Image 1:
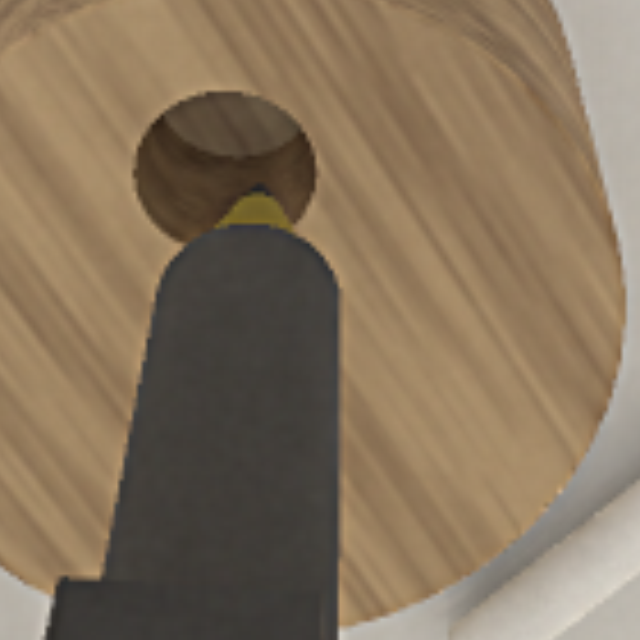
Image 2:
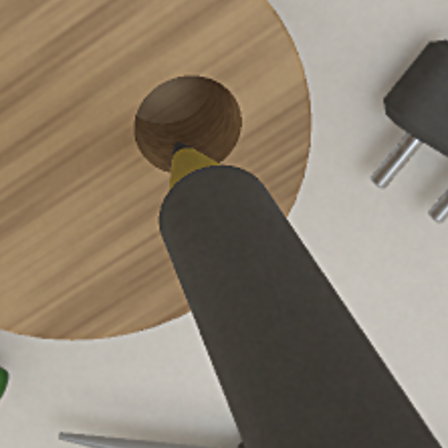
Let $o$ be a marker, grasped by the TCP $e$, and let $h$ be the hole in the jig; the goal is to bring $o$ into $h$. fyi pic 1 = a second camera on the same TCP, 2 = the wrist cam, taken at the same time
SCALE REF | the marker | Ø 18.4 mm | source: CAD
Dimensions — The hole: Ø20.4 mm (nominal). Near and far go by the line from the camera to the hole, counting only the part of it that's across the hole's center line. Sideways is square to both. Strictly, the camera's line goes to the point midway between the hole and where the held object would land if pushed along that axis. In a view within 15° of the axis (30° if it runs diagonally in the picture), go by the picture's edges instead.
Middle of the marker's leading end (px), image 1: (260, 190)
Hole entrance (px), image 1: (225, 173)
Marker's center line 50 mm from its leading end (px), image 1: (234, 449)
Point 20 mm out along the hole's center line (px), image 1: (212, 268)
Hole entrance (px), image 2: (187, 126)
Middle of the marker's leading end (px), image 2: (178, 146)
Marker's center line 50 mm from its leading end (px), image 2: (265, 312)
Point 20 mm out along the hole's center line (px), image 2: (212, 177)
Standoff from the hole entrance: 0.2 mm
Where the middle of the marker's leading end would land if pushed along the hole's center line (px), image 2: (178, 145)
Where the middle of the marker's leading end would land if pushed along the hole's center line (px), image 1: (260, 189)

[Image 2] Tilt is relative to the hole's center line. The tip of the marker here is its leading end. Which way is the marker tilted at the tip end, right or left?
Left

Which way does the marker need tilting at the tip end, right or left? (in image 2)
Right

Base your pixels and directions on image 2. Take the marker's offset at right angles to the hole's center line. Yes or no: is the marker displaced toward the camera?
No

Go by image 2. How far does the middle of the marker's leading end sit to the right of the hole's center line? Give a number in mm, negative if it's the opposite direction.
-3.2

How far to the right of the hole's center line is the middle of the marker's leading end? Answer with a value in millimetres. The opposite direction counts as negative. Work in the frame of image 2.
-3.2
